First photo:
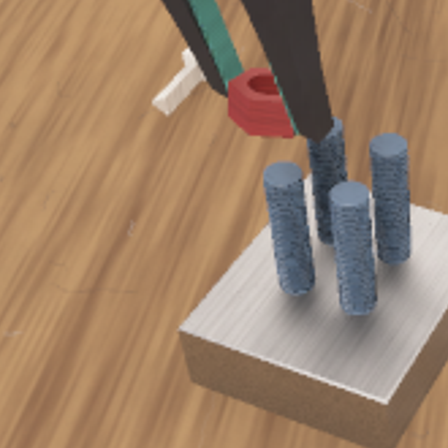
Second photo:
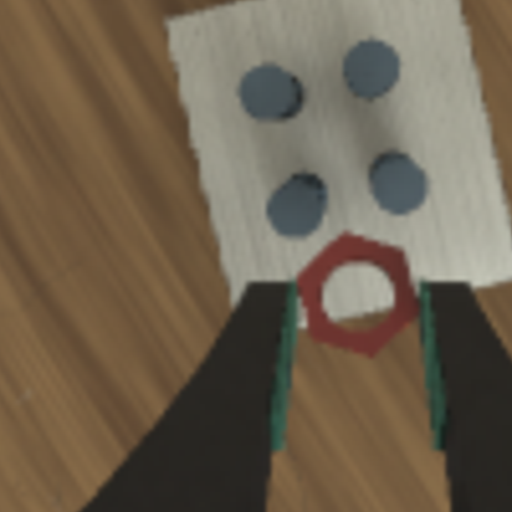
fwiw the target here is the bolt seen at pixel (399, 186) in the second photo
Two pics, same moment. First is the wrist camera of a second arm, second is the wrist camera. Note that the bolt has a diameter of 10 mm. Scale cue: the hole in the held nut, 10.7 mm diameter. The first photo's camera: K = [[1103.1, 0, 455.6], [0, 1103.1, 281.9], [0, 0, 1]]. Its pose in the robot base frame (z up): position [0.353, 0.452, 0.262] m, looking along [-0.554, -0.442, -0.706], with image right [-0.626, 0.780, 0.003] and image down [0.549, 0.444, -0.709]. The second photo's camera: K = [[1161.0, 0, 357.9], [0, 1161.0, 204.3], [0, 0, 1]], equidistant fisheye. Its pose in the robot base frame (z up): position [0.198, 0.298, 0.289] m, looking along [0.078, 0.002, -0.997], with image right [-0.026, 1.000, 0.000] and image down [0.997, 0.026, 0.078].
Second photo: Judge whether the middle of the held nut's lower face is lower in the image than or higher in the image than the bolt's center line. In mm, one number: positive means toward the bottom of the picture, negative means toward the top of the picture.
+14.9
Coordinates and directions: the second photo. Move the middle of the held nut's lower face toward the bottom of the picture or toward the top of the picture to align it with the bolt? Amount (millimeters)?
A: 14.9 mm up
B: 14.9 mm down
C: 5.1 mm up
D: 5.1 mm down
A
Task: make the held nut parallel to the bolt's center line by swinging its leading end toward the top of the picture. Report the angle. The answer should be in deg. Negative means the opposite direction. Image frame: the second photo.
+13
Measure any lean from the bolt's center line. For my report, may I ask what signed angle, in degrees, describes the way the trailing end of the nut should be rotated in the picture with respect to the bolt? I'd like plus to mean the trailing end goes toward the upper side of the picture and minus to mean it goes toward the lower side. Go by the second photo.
-13°
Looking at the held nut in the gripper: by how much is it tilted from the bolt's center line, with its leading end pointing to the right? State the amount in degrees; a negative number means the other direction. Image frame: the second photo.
0
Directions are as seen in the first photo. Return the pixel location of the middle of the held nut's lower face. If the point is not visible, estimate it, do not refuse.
(271, 120)
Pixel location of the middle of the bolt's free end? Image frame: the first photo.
(349, 192)
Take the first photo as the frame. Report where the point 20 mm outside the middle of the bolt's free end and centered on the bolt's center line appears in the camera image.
(343, 125)
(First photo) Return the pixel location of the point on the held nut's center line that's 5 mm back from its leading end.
(272, 99)
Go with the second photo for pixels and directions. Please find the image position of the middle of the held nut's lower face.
(358, 297)
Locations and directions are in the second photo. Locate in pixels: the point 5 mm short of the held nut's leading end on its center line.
(358, 295)
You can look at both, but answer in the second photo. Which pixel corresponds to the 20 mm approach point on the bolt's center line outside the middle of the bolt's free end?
(404, 194)
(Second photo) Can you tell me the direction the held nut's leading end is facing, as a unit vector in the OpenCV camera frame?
[0.01, 0.15, 0.99]
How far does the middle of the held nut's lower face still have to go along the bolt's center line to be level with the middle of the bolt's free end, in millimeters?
27.0 mm
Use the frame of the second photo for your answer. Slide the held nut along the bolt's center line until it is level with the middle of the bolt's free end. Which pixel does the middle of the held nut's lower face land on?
(358, 273)
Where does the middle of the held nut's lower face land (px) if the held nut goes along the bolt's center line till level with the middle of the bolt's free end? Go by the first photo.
(284, 213)
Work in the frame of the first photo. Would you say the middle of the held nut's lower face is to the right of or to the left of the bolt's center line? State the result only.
left
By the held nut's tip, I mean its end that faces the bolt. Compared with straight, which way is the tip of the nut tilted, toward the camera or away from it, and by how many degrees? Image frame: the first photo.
Toward the camera, 9°
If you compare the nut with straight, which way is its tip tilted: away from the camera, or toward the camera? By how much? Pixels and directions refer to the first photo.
Toward the camera, 9 degrees
